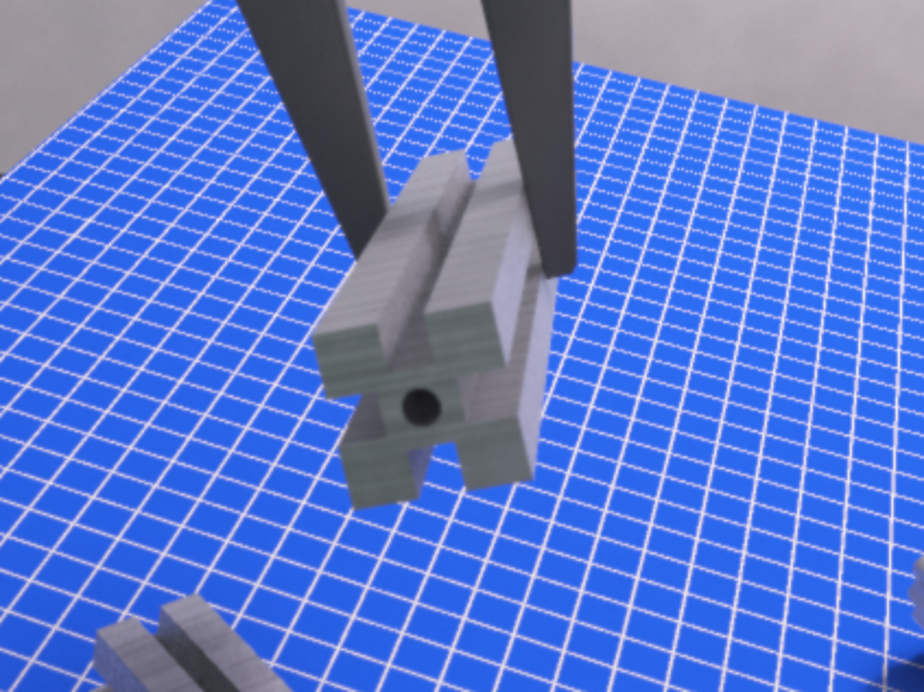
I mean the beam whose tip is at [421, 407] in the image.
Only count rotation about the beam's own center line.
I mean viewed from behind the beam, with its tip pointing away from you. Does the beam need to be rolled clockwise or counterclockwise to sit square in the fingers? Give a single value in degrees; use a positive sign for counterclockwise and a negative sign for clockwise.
0.0

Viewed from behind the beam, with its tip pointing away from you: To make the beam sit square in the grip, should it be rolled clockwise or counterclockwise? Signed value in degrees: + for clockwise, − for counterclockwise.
0.0
